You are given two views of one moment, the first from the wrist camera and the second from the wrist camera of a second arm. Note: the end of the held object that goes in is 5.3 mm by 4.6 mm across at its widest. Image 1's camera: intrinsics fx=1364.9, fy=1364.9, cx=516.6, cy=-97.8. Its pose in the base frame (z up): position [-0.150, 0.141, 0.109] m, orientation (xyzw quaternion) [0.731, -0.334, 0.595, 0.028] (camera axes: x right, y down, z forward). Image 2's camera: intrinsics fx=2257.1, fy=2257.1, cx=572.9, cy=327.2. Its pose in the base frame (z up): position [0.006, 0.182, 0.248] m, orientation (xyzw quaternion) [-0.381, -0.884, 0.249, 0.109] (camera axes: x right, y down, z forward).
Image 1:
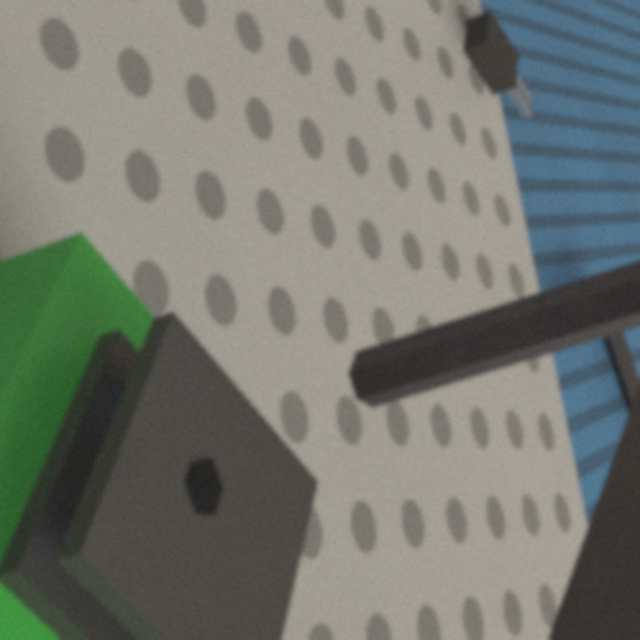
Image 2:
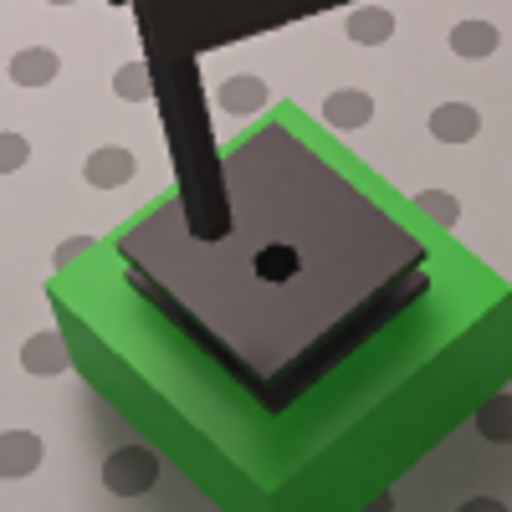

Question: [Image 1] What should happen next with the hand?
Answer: Turn the held object 8° anticlockwise, as seen from its rear end. Shift the held object 4.9 mm toward the bottom of the picture and 5.2 mm nearer to the camera. Then slide it straight in.
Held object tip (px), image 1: (361, 380)
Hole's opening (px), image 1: (204, 484)
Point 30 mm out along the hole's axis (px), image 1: (498, 401)
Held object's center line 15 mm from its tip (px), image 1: (505, 335)
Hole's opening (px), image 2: (276, 263)
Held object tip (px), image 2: (211, 225)
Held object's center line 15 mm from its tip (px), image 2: (192, 145)
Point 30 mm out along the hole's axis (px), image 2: (245, 105)
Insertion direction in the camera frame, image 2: [0.00, 0.52, 0.85]
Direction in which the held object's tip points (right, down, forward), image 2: [-0.01, 0.51, 0.86]
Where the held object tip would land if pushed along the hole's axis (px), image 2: (228, 299)
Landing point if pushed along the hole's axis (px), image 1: (225, 420)
